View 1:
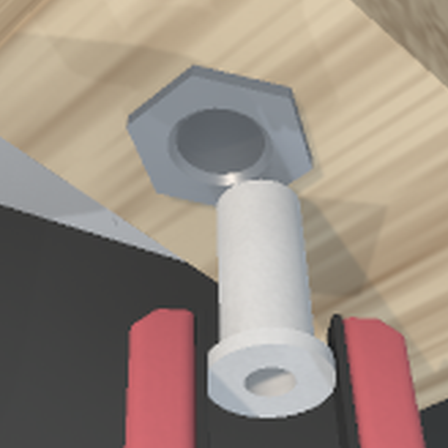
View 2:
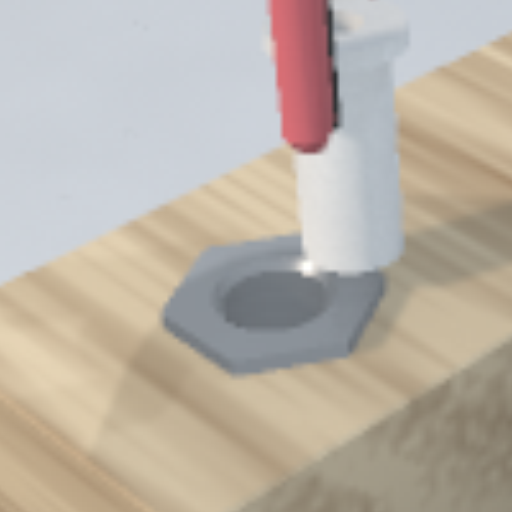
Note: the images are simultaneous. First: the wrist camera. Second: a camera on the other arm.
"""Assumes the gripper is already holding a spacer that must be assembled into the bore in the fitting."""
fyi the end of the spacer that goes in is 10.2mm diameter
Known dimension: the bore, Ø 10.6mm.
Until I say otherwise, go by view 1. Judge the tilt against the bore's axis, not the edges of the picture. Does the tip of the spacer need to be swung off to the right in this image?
Yes.
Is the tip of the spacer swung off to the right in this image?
No.
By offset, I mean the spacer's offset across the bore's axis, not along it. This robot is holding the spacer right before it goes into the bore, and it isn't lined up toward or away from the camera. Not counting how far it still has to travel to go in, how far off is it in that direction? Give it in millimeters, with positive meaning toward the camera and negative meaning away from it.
-7.6 mm
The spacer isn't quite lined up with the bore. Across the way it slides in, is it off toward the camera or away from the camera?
away
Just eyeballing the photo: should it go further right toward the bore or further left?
It should go further left.
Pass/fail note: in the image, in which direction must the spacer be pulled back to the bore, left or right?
Left
